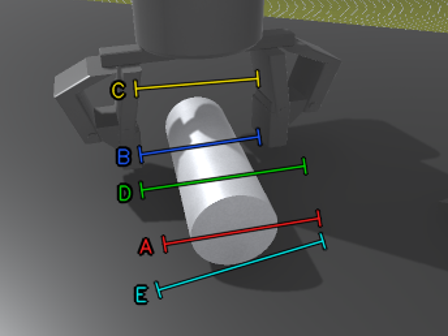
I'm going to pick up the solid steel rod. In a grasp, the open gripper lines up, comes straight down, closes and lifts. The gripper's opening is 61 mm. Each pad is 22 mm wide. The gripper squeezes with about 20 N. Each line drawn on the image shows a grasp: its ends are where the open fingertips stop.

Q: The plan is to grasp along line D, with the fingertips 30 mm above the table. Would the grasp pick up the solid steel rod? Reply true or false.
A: false
